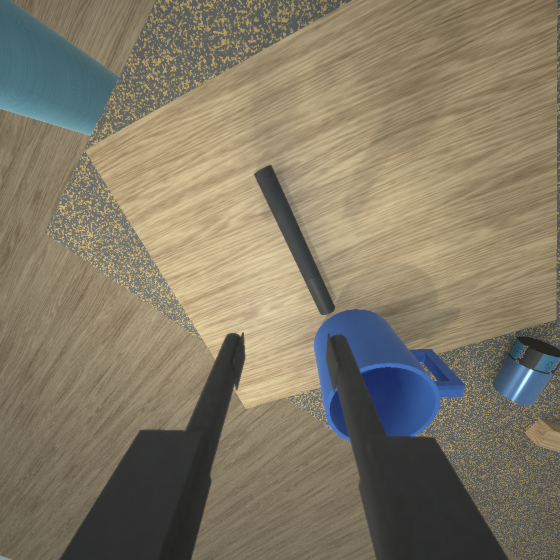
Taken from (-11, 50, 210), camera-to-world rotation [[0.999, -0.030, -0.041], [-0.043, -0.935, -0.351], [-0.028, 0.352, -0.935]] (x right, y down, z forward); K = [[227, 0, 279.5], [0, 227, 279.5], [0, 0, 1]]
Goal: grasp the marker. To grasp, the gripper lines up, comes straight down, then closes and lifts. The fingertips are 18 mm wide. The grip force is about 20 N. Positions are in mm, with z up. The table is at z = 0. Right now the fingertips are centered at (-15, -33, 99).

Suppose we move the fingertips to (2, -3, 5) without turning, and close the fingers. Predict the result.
It's held firmly, and lifts cleanly.
